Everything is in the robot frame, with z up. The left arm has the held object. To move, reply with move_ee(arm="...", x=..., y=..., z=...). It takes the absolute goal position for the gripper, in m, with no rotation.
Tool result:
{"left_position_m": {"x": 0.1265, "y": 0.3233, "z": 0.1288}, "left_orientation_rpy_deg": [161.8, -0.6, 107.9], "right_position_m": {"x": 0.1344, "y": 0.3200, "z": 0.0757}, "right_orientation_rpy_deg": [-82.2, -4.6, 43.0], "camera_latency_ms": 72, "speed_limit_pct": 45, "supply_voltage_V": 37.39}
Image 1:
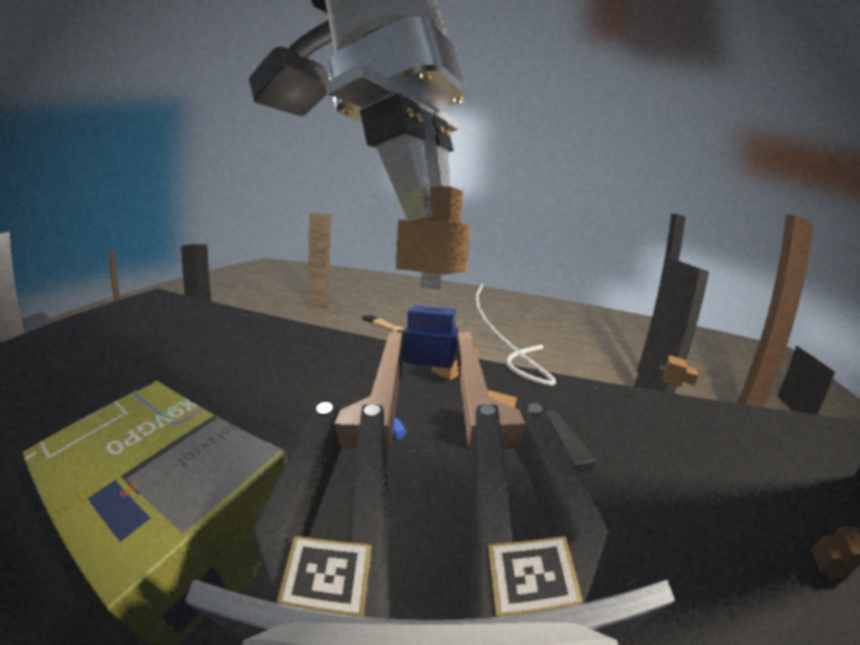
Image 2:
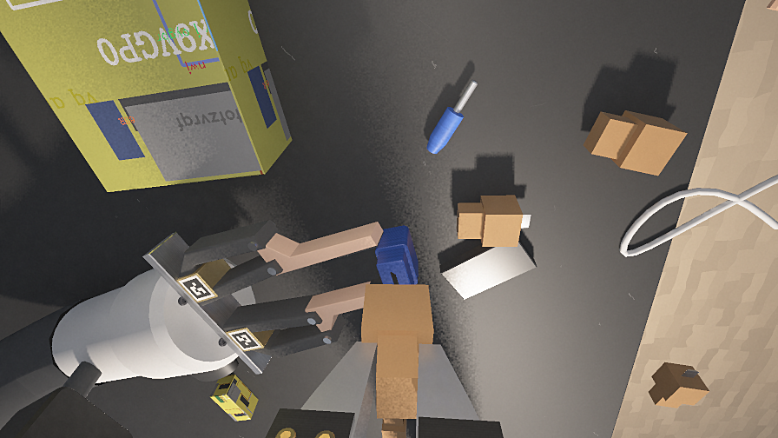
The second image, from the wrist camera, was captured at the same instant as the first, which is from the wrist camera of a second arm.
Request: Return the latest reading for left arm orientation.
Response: [161.8, -0.6, 107.9]
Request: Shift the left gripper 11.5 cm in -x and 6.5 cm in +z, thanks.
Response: move_ee(arm="left", x=0.0115, y=0.3233, z=0.1938)
